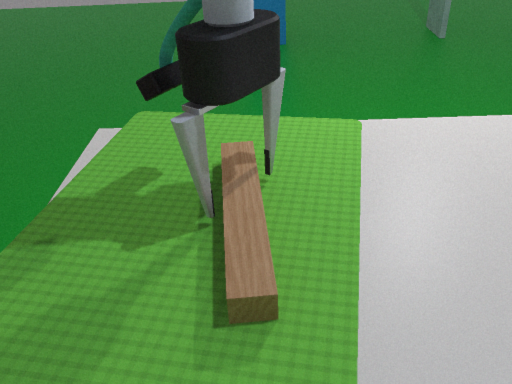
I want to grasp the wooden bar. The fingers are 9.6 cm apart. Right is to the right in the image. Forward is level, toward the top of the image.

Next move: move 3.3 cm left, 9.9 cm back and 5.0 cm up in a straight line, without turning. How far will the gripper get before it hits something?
About 2.8 cm
